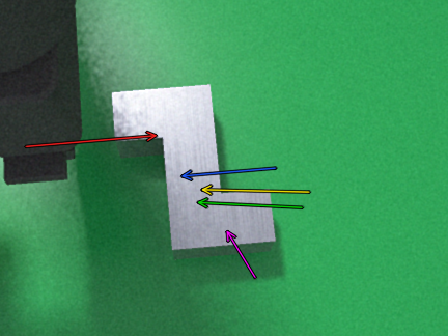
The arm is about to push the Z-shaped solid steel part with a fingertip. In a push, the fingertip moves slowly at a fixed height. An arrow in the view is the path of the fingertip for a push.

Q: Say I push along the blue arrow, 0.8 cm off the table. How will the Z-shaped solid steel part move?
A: It slides along with almost no turn.
